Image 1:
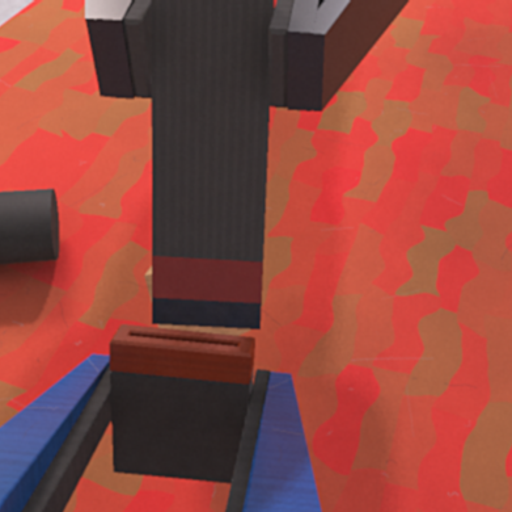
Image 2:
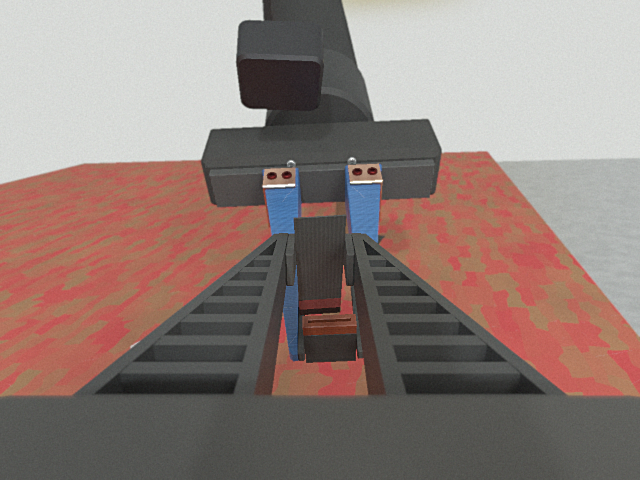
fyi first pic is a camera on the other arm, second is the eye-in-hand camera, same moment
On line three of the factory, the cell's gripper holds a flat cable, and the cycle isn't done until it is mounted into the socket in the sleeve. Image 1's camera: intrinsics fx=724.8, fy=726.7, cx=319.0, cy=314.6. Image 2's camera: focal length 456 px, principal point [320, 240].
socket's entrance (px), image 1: [184, 338]
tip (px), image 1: [206, 326]
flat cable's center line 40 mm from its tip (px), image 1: [212, 30]
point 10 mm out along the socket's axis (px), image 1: [185, 276]
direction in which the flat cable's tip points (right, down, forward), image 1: [-0.06, 0.95, 0.30]
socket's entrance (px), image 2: [329, 320]
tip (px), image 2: [319, 313]
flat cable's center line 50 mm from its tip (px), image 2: [319, 224]
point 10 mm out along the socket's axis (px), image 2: [328, 303]
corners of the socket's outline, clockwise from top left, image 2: [308, 319], [349, 318], [350, 320], [308, 322]
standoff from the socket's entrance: 3.0 mm
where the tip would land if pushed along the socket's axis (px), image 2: [320, 318]
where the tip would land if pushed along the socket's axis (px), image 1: [206, 344]

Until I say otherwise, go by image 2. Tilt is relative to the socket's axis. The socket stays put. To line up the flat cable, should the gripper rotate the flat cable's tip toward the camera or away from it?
Rotate the tip 8° toward the camera.

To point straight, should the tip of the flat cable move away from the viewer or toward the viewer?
toward

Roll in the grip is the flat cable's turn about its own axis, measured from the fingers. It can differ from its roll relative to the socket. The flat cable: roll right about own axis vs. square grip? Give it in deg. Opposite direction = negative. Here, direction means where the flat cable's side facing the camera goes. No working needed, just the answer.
5

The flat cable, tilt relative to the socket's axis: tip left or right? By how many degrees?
left, 2°

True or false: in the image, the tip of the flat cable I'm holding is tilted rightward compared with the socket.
False

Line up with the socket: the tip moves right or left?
right

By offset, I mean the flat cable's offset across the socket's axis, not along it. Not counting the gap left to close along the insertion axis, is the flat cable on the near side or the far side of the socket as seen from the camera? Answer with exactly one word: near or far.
far

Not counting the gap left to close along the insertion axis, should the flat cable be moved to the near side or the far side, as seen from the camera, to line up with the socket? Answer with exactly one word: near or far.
near

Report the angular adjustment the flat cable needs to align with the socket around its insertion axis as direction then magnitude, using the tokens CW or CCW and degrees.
CW 3
